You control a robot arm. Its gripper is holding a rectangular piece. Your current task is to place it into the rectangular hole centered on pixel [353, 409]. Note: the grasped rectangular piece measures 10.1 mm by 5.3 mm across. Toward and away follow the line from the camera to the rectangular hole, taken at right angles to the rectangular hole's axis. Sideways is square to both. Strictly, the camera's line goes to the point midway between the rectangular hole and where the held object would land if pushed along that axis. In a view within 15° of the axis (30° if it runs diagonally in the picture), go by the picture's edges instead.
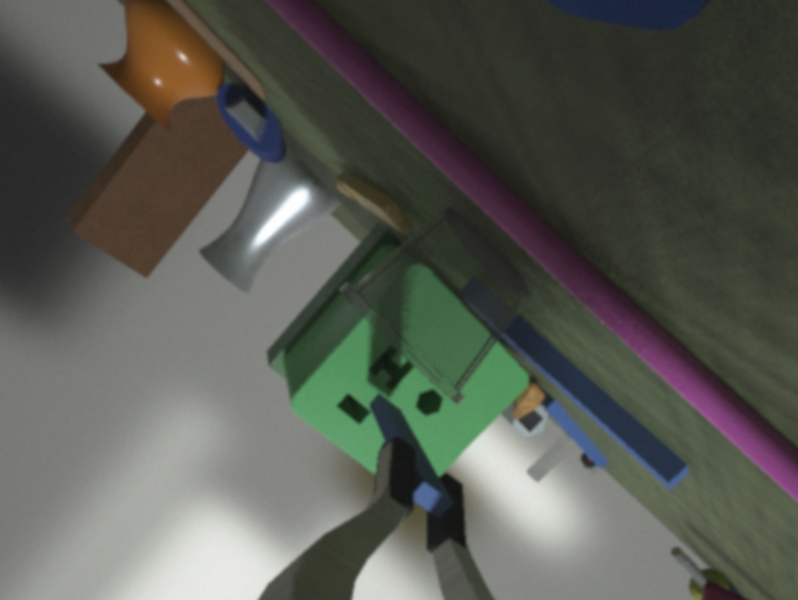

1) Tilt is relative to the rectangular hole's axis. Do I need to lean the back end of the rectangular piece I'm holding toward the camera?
No.
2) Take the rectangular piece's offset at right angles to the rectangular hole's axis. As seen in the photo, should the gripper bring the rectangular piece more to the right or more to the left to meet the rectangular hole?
It should bring it more to the left.
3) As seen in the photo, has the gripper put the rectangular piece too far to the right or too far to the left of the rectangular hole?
It has put it too far to the right.
